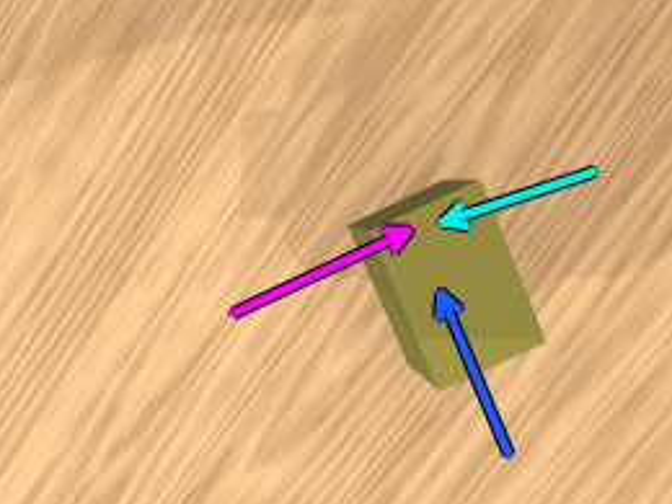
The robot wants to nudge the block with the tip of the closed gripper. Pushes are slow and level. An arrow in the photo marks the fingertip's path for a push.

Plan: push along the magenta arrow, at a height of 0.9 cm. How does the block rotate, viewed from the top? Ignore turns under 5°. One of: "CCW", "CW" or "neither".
CW
